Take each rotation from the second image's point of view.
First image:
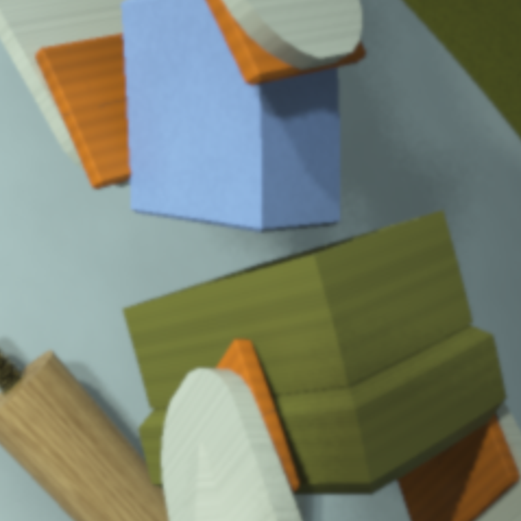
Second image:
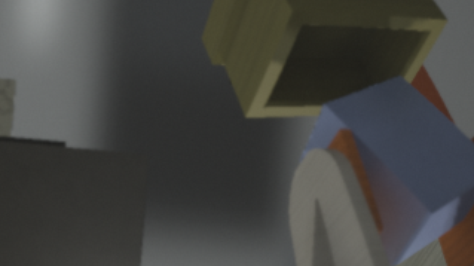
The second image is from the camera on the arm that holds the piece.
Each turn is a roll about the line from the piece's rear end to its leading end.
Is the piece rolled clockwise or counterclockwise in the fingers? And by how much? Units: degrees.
2 degrees counterclockwise
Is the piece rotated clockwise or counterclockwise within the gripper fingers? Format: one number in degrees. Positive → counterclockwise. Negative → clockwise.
+2
